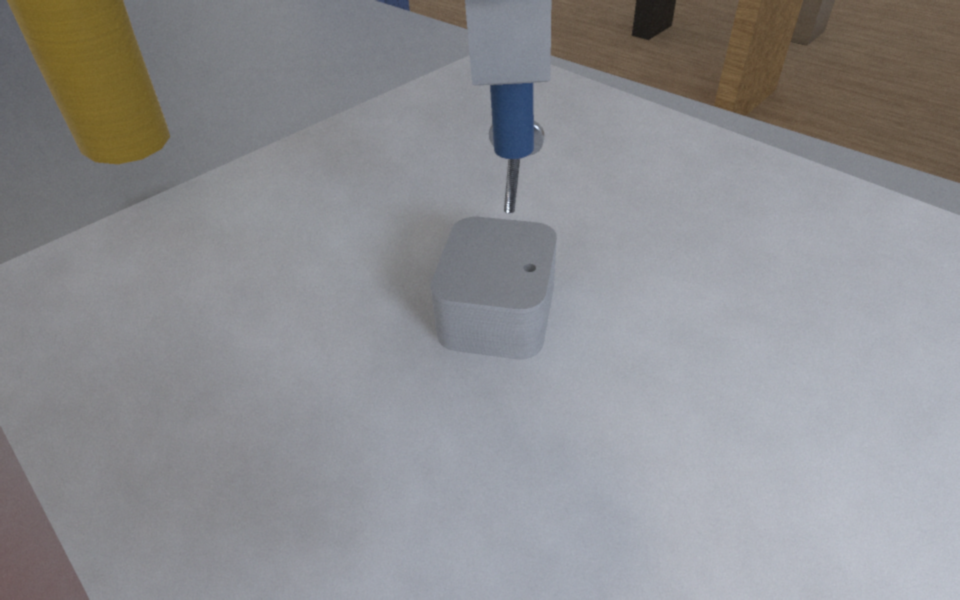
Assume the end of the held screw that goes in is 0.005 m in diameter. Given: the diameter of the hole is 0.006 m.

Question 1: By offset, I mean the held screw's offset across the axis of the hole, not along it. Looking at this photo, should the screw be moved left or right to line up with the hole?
It should be moved right.

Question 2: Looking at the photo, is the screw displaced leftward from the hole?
Yes

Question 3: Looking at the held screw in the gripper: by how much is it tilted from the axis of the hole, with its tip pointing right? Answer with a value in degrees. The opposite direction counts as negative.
-5

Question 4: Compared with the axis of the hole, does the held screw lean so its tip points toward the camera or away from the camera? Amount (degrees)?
Away, 3 degrees

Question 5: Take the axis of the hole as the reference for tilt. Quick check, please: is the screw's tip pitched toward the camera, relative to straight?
No

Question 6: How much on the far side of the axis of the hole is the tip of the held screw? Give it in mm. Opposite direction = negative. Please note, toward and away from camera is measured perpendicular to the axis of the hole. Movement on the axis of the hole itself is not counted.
+0.4

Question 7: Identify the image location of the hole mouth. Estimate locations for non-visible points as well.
[529, 267]

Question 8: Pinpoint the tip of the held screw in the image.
[509, 210]

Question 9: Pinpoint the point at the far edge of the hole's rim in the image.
[529, 263]

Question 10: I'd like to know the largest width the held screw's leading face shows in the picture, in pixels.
11 px

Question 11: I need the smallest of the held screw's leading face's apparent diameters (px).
7 px

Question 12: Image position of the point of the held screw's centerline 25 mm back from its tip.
[513, 163]

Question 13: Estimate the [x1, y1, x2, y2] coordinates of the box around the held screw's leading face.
[503, 207, 514, 214]

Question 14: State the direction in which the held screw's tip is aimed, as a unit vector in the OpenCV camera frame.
[-0.04, 0.67, 0.74]

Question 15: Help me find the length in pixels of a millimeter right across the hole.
2.1

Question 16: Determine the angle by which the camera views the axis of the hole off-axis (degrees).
49 degrees

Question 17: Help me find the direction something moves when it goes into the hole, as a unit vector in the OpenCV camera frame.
[0.04, 0.72, 0.70]

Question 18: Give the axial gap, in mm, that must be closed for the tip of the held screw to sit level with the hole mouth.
32.8 mm

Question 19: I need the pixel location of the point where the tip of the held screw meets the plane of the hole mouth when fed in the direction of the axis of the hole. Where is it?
[509, 267]

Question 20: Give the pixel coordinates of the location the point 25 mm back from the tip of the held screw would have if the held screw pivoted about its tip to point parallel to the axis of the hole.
[508, 160]

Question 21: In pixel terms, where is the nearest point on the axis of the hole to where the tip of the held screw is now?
[531, 211]
